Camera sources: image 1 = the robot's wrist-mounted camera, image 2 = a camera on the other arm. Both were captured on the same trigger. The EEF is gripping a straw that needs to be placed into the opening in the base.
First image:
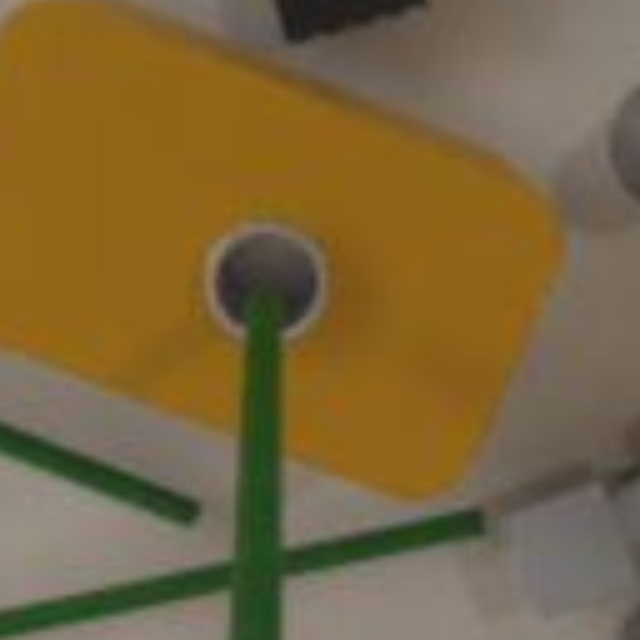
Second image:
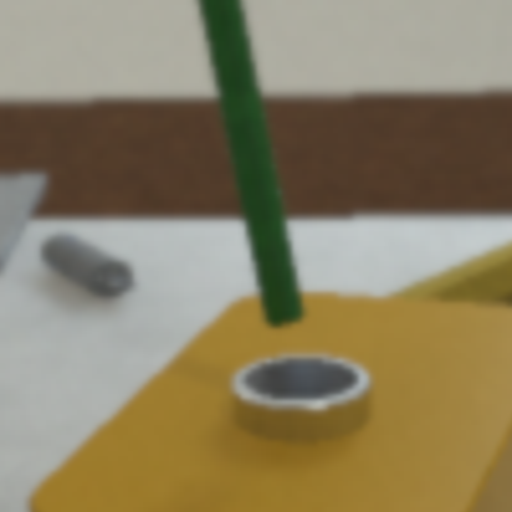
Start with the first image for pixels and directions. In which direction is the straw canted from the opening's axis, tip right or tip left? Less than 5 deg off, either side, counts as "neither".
neither
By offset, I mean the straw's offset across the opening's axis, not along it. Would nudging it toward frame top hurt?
No
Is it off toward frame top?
No
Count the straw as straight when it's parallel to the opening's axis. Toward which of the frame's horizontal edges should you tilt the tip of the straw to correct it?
Toward the bottom edge
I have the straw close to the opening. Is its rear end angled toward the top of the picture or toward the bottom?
Bottom
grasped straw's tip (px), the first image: [264, 307]
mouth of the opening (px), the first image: [266, 284]
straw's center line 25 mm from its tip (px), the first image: [262, 372]
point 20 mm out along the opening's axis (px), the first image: [262, 308]
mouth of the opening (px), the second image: [300, 378]
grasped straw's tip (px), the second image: [284, 318]
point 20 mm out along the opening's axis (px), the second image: [298, 233]
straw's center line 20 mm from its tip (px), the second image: [255, 173]
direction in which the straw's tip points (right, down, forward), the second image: [0.23, 0.89, 0.39]
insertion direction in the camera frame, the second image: [0.06, 0.92, 0.38]
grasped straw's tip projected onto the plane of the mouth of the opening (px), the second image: [286, 379]
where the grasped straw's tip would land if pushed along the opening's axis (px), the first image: [265, 297]
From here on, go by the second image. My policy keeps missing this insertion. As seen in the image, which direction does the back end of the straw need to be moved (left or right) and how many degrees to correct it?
Right, 9.5 degrees
